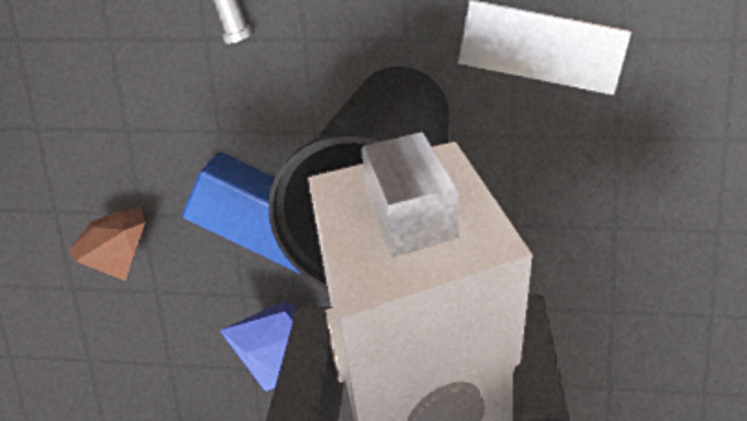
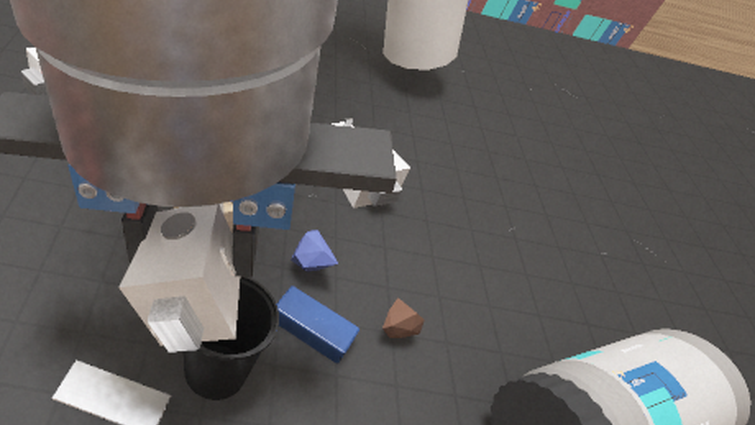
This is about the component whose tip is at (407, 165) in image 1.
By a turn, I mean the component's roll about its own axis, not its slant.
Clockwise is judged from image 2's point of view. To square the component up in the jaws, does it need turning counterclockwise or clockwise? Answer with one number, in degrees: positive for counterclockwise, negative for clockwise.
-19
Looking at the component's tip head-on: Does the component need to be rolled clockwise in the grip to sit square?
Yes
